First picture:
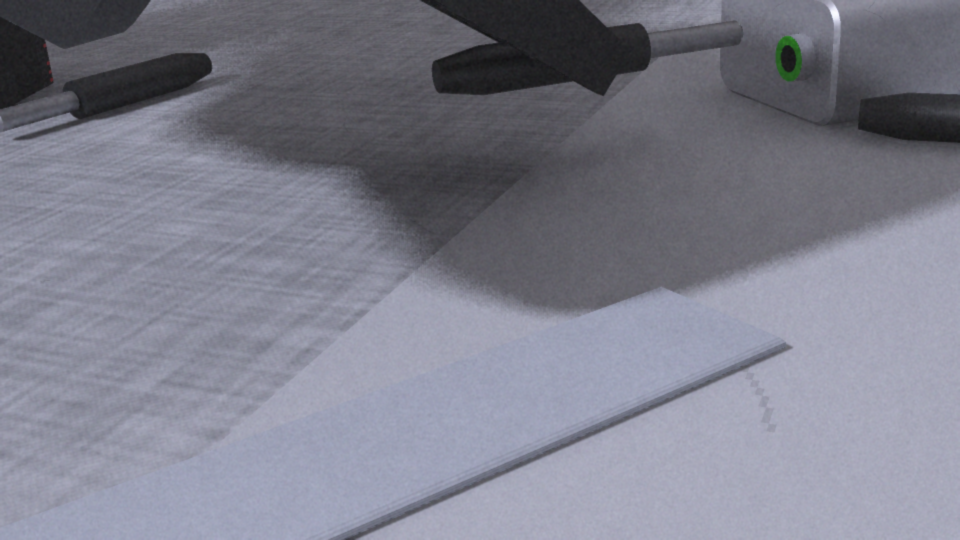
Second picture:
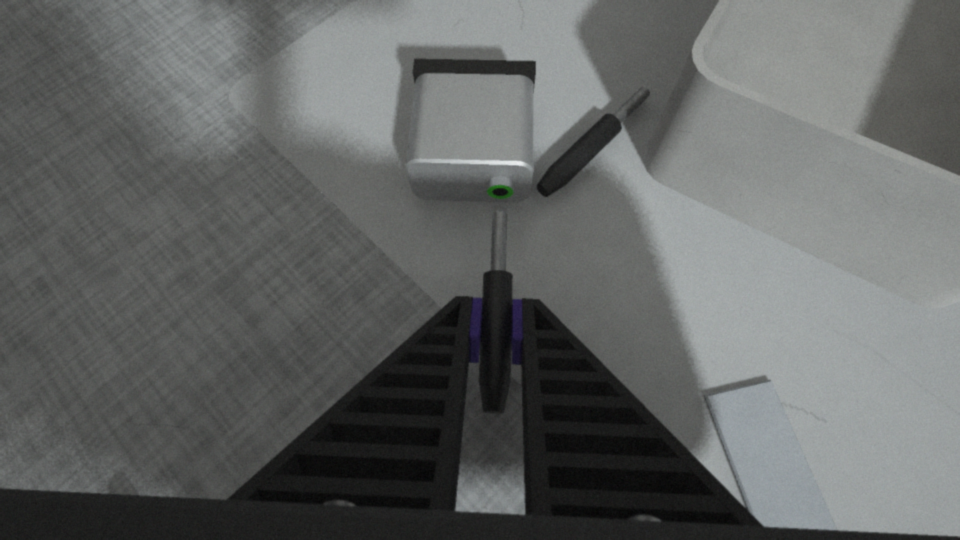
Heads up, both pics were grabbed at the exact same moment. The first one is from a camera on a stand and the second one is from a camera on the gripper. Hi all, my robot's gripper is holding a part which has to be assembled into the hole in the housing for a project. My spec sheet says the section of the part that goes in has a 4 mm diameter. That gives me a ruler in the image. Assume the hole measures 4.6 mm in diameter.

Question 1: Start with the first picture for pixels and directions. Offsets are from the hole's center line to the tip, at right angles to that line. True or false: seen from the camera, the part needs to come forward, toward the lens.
False
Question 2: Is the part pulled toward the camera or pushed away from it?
pulled
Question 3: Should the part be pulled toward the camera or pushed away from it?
pushed
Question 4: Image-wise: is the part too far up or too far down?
Too far up
